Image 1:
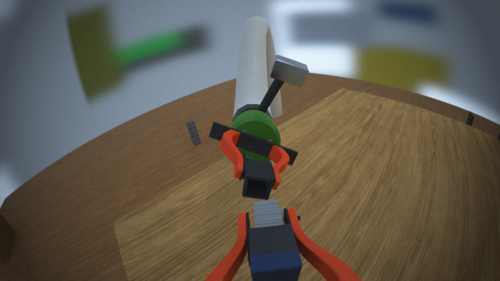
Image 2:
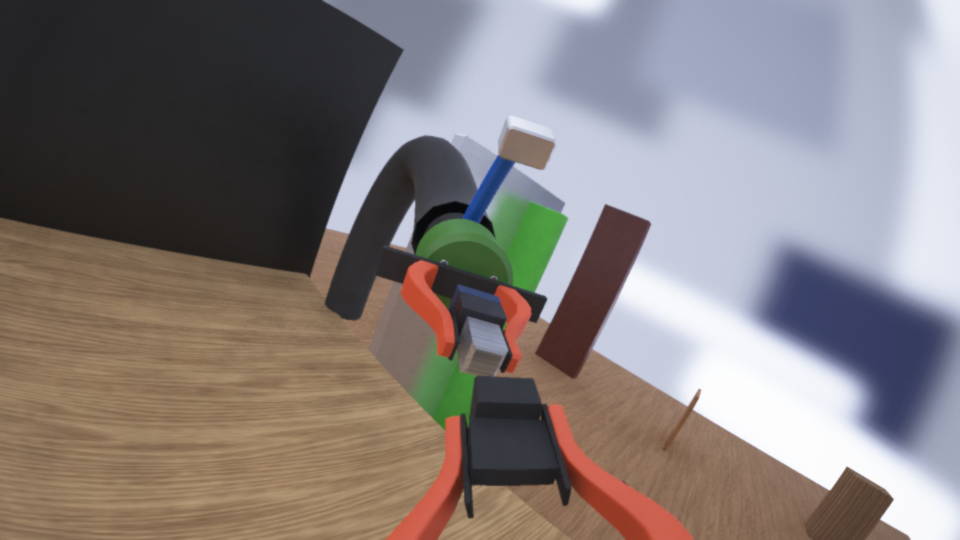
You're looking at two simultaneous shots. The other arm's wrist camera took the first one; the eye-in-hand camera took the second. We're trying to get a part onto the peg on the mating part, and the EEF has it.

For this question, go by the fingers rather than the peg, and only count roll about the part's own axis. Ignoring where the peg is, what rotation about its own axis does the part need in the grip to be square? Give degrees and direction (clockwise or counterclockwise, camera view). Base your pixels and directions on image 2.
12° counterclockwise

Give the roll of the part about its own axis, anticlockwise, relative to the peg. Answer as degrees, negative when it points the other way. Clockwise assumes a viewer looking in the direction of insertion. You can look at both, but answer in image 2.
14

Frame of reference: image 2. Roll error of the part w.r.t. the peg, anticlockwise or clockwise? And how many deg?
anticlockwise, 14°

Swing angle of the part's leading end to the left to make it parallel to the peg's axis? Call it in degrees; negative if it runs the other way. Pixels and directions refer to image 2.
3

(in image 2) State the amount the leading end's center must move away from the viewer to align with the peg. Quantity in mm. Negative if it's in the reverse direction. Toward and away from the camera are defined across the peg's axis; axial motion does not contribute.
-2.9

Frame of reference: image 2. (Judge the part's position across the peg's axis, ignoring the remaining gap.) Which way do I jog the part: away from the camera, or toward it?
toward

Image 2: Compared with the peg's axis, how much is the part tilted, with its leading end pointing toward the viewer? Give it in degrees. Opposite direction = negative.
-2
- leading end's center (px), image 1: (257, 188)
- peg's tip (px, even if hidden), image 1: (265, 206)
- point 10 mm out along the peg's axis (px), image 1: (263, 197)
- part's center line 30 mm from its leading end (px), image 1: (257, 167)
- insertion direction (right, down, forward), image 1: [0.04, 0.41, -0.91]
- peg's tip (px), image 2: (484, 363)
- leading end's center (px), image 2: (500, 400)
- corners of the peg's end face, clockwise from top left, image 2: (476, 348), (503, 355), (492, 377), (466, 371)
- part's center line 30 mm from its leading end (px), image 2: (511, 460)
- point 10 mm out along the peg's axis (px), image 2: (488, 377)
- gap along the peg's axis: 21.6 mm
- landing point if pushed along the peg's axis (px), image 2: (491, 367)
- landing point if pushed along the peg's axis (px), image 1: (260, 208)

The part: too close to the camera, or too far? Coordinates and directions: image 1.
Too far

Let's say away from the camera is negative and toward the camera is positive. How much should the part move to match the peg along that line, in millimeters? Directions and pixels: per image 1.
+0.8 mm

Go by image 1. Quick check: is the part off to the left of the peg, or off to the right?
It's off to the left.
